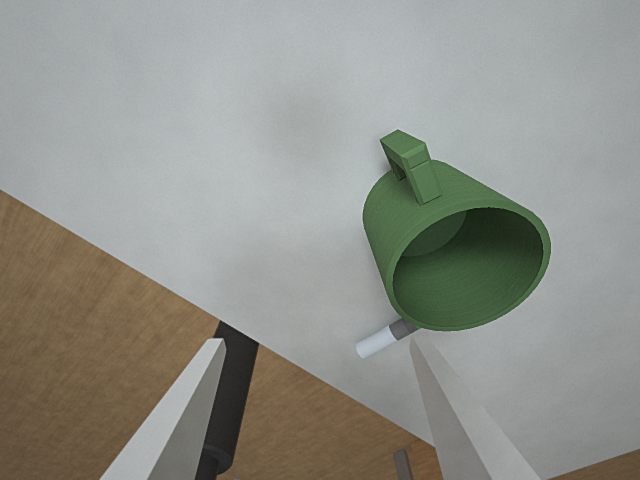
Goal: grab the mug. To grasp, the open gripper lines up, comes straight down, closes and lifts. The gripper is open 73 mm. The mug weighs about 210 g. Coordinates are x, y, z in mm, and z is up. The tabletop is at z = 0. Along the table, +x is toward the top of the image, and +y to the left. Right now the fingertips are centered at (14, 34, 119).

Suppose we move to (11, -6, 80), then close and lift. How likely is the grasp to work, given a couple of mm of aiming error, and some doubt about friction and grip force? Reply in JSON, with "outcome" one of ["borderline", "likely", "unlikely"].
{"outcome": "borderline"}
